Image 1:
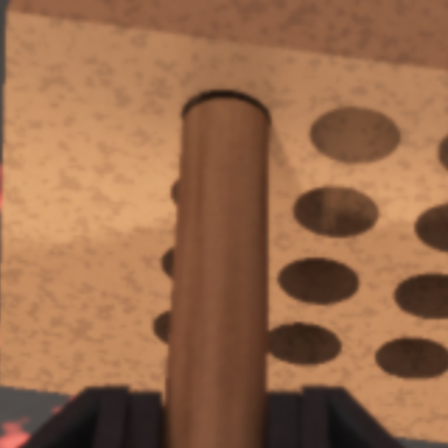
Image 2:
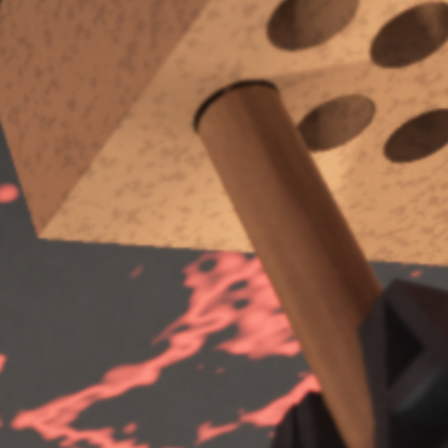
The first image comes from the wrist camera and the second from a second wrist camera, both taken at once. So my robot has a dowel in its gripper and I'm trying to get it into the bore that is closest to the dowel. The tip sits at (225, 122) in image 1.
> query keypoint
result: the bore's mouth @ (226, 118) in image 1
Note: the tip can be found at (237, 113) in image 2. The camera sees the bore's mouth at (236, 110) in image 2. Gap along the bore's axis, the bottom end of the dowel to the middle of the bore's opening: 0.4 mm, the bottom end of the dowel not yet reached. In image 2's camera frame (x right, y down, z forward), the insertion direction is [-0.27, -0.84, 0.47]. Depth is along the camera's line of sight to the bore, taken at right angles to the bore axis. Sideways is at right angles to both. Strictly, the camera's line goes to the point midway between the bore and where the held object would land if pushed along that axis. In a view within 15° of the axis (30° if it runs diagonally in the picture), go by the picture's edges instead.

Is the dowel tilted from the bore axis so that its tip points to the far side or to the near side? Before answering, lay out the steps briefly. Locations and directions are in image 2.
Tip at (237, 113)
20 mm back along its center line: (329, 295)
If it were straight, that would be at (321, 304)
The difference has a component of 5.4 px to the near side
At about 5.46 px/mm, that's 5.4 / 5.46 = 1.0 mm
Its back end leans asin(1.0 / 20) = 3° that way, so its tip points to the far side
So: Far side
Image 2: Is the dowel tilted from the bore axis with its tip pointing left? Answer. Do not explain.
Yes
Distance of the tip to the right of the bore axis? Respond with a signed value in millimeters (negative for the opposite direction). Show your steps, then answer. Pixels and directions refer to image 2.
Tip at (237, 113), bore at (236, 110)
Gap along the axis ≈ 0.4 mm
Pushed straight in, it lands at (236, 110)
Its miss has a component of 0.1 px right
Scale that way ≈ 11.7 px/mm
Offset = 0.1 / 11.7 = 0.0 mm
So: 0.0
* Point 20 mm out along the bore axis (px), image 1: (202, 328)
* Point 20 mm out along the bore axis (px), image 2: (320, 300)
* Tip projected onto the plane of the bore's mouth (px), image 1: (226, 118)
